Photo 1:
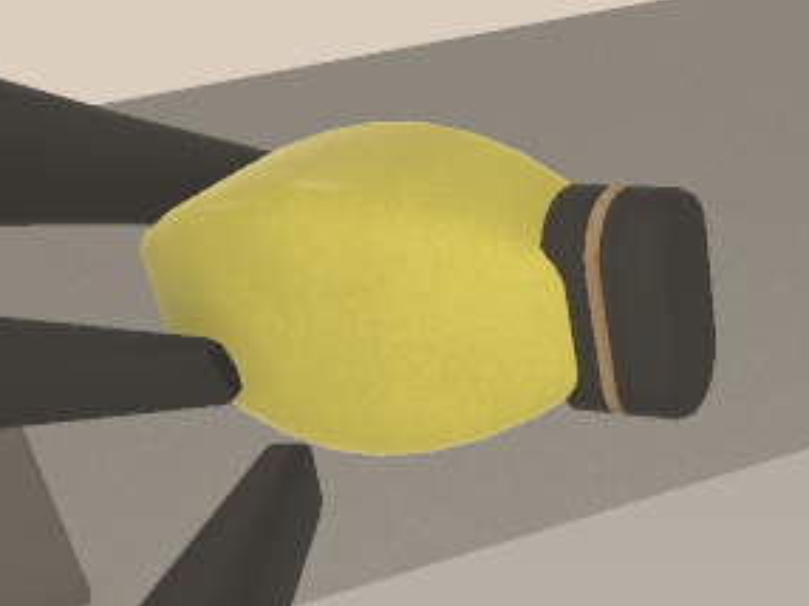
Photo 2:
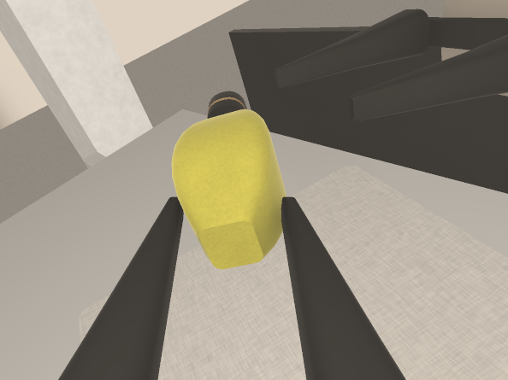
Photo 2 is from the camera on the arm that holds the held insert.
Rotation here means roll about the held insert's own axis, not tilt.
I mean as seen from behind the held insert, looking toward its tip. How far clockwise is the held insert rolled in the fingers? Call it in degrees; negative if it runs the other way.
-17
